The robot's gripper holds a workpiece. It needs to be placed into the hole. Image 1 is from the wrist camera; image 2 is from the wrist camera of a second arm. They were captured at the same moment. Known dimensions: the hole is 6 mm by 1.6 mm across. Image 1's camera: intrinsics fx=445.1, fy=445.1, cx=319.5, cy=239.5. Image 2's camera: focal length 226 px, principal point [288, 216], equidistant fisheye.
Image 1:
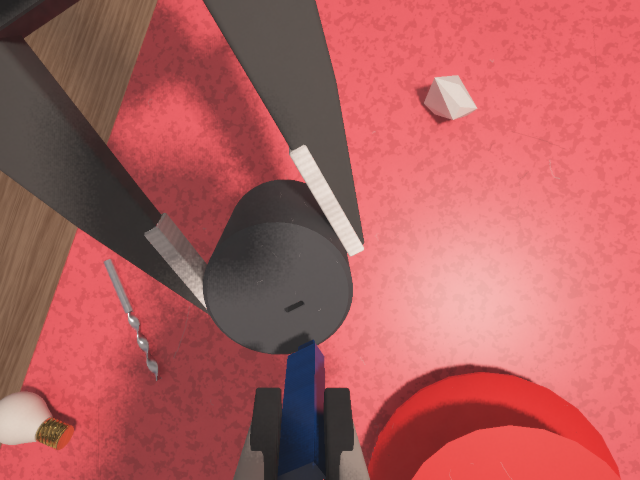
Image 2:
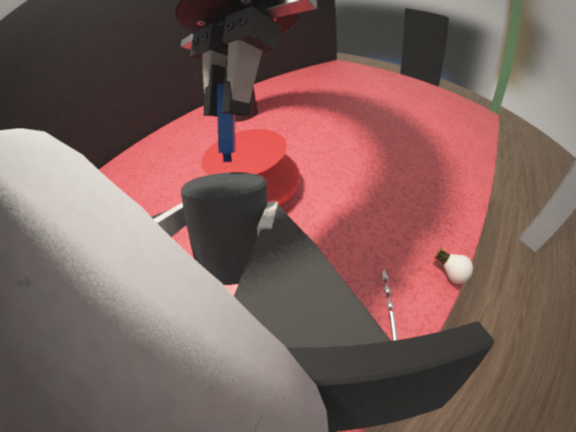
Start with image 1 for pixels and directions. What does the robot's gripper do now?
Shift the workpiece 4 mm left and 8 mm to the near side. Then push it straight in.
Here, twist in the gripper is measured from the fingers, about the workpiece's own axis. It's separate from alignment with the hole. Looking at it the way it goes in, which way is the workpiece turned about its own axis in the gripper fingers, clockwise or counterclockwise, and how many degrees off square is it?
31° counterclockwise
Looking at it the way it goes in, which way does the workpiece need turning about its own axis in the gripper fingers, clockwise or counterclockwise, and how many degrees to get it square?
31° clockwise
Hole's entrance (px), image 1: [294, 307]
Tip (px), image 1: [306, 343]
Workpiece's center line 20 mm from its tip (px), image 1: [304, 394]
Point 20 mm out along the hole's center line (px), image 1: [292, 348]
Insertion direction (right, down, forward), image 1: [-0.03, -0.38, 0.92]
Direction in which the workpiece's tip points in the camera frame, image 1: [0.00, -0.39, 0.92]
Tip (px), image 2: [227, 162]
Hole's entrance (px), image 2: [222, 178]
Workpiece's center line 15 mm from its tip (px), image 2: [226, 135]
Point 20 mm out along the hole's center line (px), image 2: [219, 140]
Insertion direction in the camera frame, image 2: [0.00, 0.92, 0.40]
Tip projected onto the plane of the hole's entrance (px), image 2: [228, 174]
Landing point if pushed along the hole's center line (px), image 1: [306, 330]
